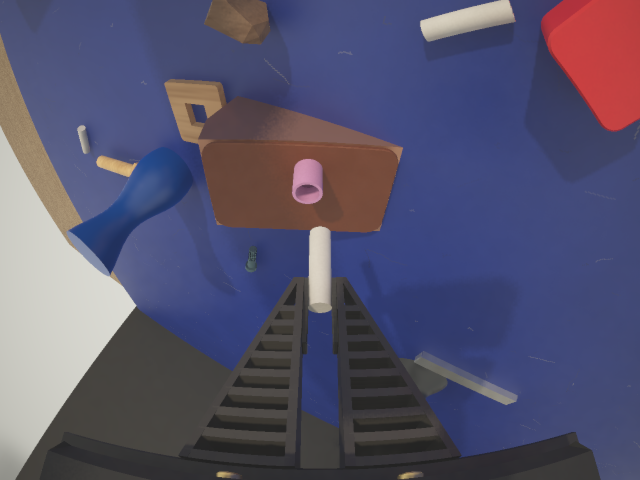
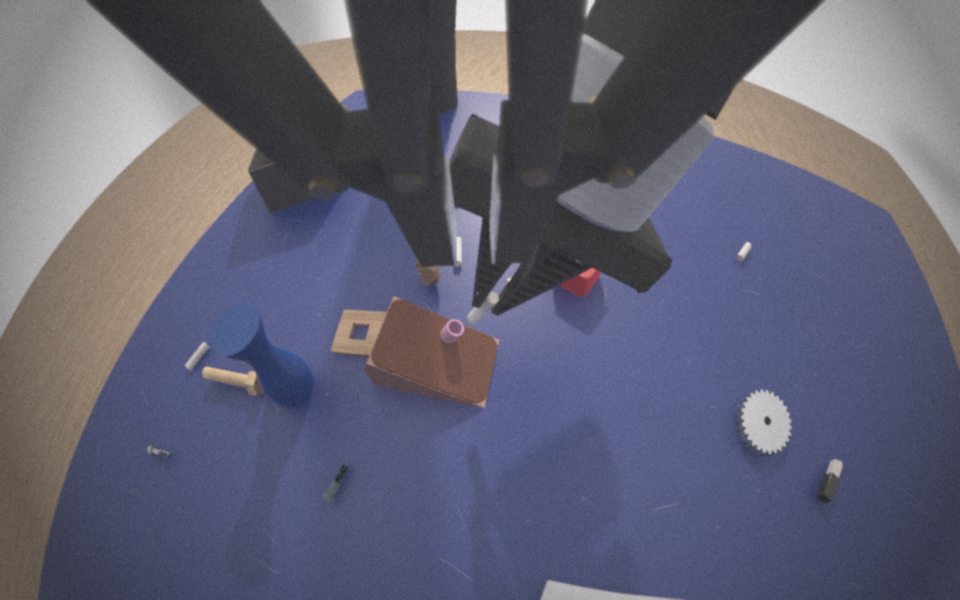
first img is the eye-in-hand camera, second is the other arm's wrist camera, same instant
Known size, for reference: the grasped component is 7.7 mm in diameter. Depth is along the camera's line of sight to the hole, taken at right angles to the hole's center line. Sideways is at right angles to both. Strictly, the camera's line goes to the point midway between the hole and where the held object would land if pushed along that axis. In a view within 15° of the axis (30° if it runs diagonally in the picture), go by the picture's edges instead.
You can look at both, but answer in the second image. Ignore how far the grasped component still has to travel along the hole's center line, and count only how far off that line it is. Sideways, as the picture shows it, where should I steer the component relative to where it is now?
Further left
